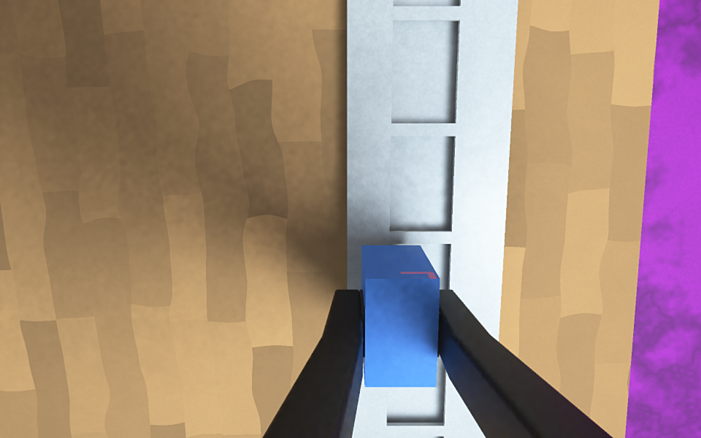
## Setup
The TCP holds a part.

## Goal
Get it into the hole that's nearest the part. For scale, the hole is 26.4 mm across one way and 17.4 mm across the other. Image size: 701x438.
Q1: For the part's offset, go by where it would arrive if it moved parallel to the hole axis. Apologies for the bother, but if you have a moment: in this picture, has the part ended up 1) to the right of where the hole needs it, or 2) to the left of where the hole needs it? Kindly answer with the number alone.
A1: 2
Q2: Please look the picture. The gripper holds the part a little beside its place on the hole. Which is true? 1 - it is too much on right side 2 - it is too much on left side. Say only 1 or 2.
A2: 2
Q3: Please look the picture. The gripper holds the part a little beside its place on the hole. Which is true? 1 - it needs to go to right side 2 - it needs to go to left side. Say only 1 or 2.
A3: 1
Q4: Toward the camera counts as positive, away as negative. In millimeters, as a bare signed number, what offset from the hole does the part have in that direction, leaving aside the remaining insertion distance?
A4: 5.0
